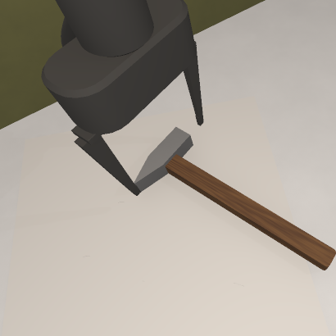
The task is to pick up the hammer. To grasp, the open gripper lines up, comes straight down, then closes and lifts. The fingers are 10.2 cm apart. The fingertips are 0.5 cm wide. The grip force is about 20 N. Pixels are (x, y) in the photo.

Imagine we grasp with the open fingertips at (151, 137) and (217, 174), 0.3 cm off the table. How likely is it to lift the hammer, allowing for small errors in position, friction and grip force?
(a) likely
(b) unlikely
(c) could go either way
a
